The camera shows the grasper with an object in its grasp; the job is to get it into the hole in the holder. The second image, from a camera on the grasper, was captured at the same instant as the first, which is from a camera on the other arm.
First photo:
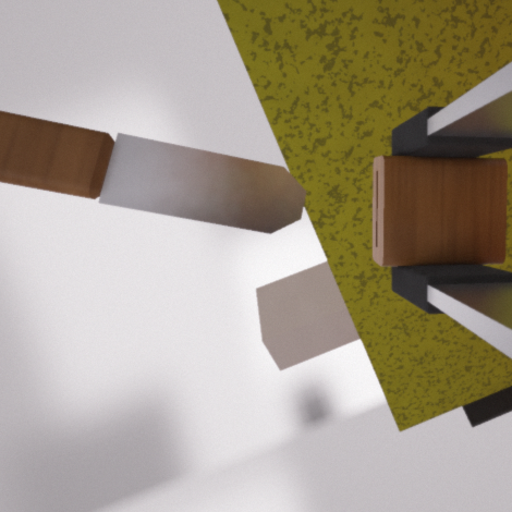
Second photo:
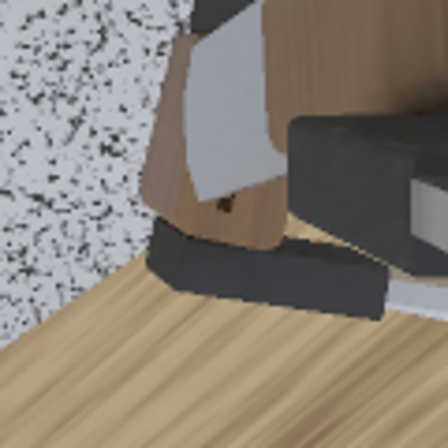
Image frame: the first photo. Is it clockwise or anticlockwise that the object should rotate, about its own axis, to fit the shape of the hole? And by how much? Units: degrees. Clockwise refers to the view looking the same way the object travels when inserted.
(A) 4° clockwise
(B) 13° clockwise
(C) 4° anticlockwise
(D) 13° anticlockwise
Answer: B

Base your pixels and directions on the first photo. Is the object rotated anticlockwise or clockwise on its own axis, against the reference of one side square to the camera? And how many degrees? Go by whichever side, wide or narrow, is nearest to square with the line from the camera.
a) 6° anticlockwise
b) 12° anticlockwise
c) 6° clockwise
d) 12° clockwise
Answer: b

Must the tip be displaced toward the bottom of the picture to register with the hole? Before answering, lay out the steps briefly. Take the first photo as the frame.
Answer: Tip at x=303, y=205, hole at x=376, y=208
Gap along the axis ≈ 20.2 mm
Pushed straight in, it lands at x=369, y=205
Its miss has a component of 3.2 px toward the top of the picture
Scale that way ≈ 3.37 px/mm
Offset = 3.2 / 3.37 = 0.9 mm
=> Yes

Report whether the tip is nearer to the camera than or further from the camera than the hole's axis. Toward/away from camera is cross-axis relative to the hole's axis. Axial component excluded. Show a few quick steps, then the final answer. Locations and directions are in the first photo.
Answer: The first photo: tip at x=303, y=205, hole at x=376, y=208
The second photo: tip at x=188, y=130, hole at x=239, y=140
Let g be the gap along the axis, d the offset away from the first photo's camera, and s the offset downward in the first photo
s ≈ -0.9 mm
In the first photo it looks 22.0 mm out along the axis: 0.98 g + 0.18 d = 22.0
In the second photo it looks -7.2 mm out along the axis: 0.23 g - 0.96 d + 0.17 s = -7.2
Solving: g = 20.2 mm, d = 12.2 mm
=> Further

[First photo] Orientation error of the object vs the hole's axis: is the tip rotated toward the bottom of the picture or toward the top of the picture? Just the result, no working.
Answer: Down

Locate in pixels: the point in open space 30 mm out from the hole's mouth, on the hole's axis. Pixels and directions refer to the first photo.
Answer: x=269, y=208

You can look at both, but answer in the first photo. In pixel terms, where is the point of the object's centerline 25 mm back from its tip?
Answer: x=219, y=189

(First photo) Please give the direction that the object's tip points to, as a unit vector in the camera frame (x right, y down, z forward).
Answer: [0.97, 0.19, 0.18]

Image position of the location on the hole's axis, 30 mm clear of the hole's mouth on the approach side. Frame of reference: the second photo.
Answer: x=287, y=158

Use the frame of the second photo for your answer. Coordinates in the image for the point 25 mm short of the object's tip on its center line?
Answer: x=231, y=108

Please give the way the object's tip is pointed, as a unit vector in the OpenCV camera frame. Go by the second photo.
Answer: [-0.26, 0.18, 0.95]

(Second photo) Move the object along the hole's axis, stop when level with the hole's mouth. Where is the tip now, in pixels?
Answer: x=162, y=120

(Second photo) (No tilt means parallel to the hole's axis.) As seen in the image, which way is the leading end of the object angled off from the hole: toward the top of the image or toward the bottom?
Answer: bottom
